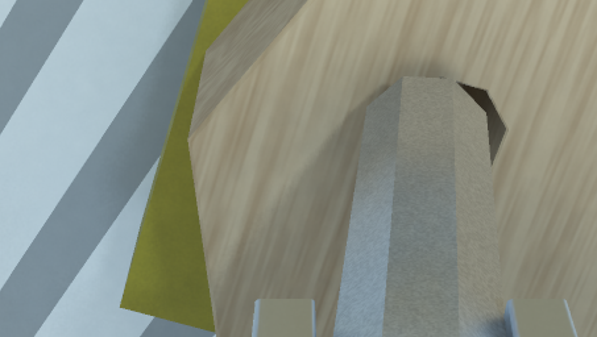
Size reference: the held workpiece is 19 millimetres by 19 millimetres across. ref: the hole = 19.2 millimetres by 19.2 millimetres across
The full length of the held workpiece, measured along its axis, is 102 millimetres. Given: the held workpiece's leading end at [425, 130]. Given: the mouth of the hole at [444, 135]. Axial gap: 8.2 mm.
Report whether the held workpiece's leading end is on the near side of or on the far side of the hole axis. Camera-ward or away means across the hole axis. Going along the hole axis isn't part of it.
Near side
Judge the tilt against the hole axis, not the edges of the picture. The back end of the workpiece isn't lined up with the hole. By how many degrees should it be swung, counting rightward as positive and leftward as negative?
+6°
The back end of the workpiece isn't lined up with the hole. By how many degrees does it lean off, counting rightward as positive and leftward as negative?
-6°
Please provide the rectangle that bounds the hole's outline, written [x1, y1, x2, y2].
[385, 80, 504, 188]
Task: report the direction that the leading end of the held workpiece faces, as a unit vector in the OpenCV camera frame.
[0.13, -0.33, 0.94]
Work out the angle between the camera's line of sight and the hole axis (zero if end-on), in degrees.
25°
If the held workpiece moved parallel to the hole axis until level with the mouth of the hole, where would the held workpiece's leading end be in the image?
[420, 110]
